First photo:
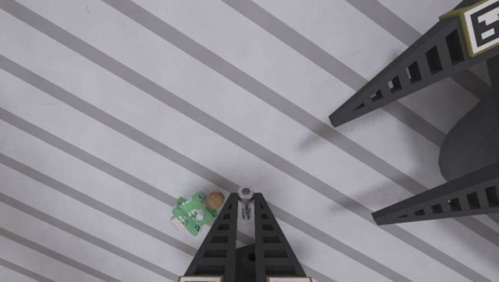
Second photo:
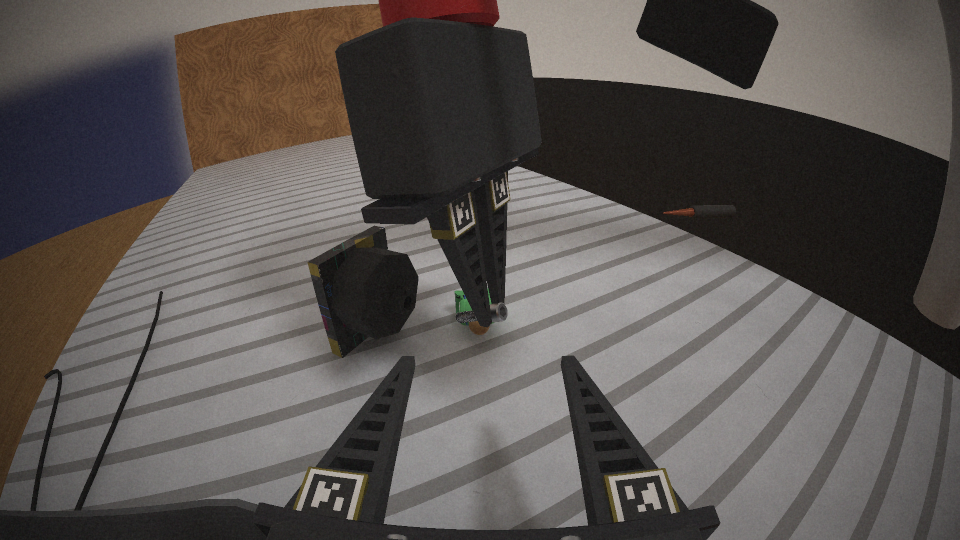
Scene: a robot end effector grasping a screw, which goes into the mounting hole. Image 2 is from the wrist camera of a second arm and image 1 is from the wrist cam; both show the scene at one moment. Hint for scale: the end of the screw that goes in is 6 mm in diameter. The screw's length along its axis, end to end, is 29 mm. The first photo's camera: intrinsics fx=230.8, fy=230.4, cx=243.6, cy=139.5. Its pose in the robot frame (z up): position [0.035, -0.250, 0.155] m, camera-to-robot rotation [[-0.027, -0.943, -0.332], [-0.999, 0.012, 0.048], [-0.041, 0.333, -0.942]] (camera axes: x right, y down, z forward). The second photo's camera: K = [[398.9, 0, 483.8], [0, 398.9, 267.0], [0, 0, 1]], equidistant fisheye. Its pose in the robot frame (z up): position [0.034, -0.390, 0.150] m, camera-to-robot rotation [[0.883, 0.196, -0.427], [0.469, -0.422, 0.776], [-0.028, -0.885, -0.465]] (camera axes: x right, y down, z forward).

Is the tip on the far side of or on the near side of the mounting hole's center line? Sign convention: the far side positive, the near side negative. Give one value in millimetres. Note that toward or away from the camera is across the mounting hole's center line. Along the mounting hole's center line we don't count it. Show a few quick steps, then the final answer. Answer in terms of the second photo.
The second photo: tip at (458, 317), mounting hole at (408, 302)
The first photo: tip at (246, 216), mounting hole at (253, 255)
Let g be the gap along the axis, d the offset away from the second photo's camera, and s the offset downward in the second photo
s ≈ 0.0 mm
In the second photo it looks 27.7 mm out along the axis: 0.82 g + 0.57 d = 27.7
In the first photo it looks -4.1 mm across the axis (right is positive): -0.76 d + 0.65 s = -4.1
Solving: g = 30.0 mm, d = 5.4 mm
=> 5.4

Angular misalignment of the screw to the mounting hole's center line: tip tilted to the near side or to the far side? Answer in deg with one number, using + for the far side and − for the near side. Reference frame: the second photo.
17

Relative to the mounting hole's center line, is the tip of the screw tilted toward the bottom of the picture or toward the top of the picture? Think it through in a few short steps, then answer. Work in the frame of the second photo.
Tip at (458, 317)
20 mm back along its center line: (488, 313)
If it were straight, that would be at (492, 327)
The difference has a component of 12.1 px toward the top of the picture
At about 1.98 px/mm, that's 12.1 / 1.98 = 6.1 mm
Its back end leans asin(6.1 / 20) = 18° that way, so its tip points toward the bottom of the picture
=> down
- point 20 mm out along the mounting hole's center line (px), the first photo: (253, 232)
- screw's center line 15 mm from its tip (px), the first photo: (246, 204)
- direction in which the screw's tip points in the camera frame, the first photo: [0.02, 0.72, 0.70]
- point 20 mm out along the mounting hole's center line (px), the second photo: (438, 311)
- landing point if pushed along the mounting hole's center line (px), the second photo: (414, 304)
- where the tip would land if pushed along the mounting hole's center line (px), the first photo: (247, 251)
